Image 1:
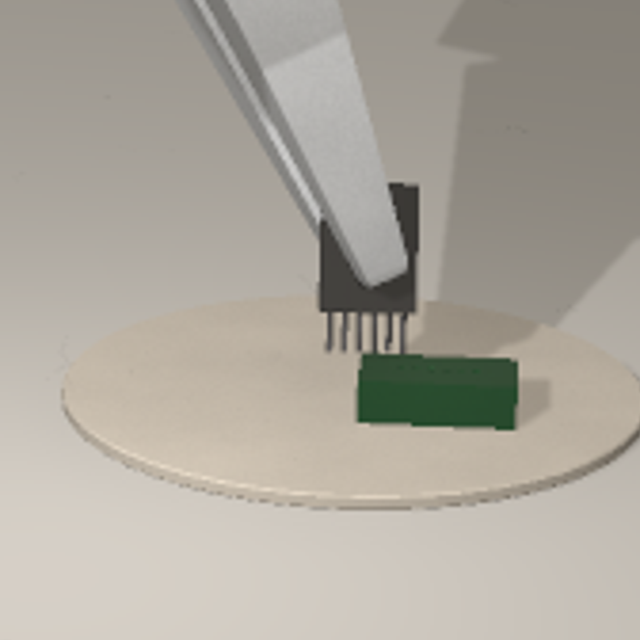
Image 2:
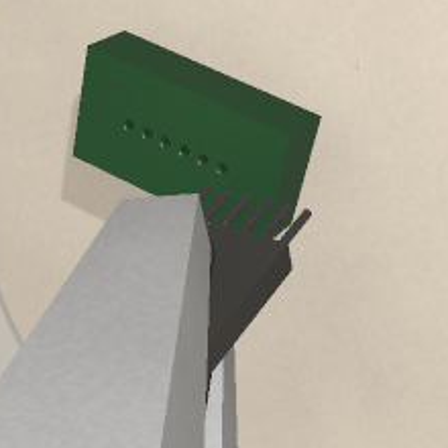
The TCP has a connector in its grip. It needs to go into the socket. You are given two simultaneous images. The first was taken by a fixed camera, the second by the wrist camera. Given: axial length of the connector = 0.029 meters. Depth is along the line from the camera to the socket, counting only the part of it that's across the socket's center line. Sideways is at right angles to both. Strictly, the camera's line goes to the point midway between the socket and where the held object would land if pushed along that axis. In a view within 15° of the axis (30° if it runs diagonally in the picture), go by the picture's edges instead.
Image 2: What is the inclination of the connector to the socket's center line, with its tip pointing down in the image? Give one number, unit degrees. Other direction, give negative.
-12

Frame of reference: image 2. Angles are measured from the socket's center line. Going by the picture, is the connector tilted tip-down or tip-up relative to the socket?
tip-up

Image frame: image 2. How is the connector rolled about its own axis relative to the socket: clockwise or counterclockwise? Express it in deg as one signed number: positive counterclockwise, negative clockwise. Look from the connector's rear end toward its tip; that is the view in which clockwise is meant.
14

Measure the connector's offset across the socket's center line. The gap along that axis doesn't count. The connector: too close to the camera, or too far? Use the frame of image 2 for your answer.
Too close

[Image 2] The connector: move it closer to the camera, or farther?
Farther

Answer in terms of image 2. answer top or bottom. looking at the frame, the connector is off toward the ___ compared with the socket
bottom

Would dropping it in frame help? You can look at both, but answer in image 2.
No

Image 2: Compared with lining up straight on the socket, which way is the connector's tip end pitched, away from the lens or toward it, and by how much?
Toward the lens, 14°

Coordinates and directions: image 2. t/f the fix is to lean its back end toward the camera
true
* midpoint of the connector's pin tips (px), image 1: (366, 352)
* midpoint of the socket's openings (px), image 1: (438, 369)
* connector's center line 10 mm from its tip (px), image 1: (367, 292)
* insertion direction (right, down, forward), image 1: [-0.03, 0.98, 0.21]
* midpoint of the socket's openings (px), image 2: (174, 146)
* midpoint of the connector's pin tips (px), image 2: (256, 200)
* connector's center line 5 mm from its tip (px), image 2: (233, 228)
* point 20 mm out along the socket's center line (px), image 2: (70, 207)
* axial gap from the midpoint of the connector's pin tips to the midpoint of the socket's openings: 2.4 mm
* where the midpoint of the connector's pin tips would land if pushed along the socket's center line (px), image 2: (266, 193)
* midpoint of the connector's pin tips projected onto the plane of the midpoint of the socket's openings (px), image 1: (365, 365)
